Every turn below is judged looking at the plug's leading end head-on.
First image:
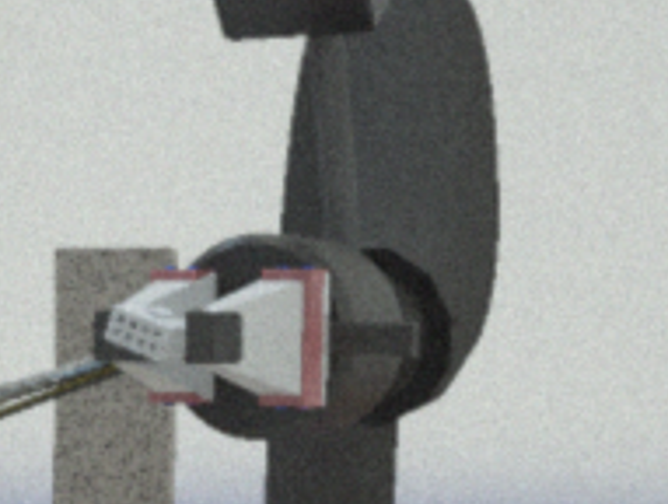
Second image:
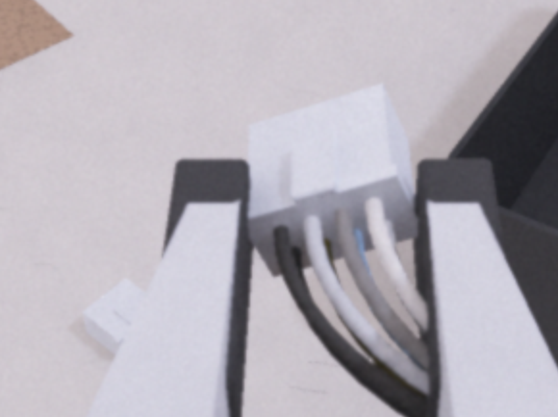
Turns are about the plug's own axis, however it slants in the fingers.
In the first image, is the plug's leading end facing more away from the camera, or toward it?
toward

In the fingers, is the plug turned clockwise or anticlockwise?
clockwise

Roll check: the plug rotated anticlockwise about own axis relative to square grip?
no
